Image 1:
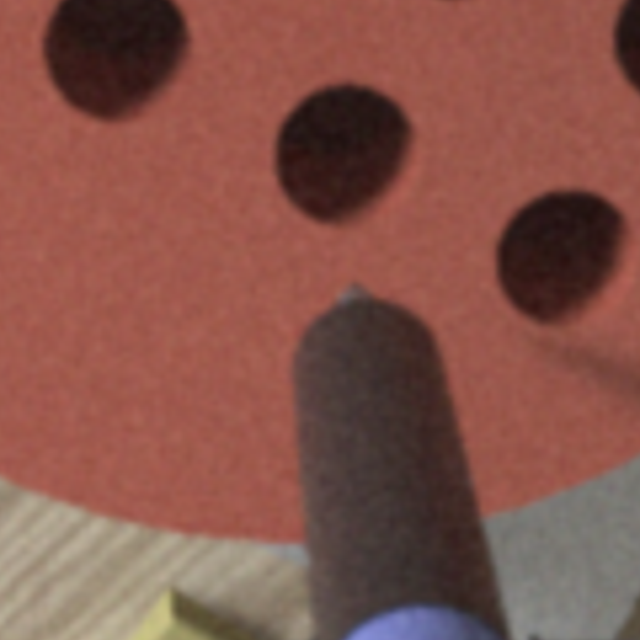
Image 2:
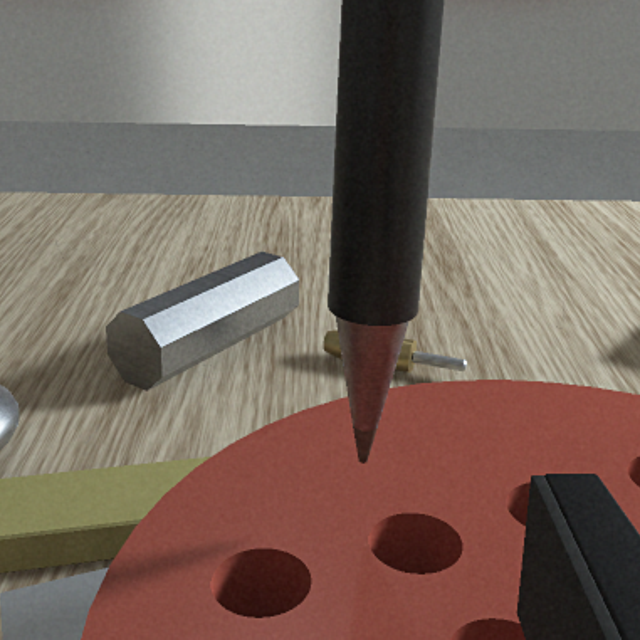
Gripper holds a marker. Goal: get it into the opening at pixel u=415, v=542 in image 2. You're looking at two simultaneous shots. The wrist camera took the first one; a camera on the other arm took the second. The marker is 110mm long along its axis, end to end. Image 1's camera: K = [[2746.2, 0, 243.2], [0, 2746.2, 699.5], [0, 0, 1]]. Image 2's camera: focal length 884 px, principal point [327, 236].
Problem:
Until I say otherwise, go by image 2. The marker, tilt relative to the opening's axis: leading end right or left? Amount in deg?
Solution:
1° left

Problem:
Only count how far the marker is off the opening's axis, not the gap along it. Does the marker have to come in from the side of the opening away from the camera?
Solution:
Yes

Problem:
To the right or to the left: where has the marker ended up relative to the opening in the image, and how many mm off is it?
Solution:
To the left, 9 mm

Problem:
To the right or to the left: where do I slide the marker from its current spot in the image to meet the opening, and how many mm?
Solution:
To the right, 9 mm

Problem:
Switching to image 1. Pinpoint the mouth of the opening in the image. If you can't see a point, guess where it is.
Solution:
[346, 156]

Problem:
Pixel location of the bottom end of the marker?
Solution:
[354, 289]

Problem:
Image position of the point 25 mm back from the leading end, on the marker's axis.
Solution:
[366, 364]

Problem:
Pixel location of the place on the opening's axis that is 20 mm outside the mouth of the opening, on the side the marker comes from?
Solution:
[359, 207]

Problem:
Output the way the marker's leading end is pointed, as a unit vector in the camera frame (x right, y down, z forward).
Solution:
[-0.01, -0.41, 0.91]

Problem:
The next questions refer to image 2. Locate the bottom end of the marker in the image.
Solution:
[363, 460]

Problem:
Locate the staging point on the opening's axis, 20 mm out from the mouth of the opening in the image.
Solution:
[422, 431]

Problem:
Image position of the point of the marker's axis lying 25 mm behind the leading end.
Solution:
[372, 319]

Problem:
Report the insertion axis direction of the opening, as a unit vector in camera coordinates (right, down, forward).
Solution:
[-0.02, 0.95, 0.33]

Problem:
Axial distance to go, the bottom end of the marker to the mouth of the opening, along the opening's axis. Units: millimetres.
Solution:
10 mm

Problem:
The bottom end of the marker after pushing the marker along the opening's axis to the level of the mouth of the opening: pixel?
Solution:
[361, 512]

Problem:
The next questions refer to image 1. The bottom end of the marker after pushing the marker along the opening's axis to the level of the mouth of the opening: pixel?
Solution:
[347, 261]
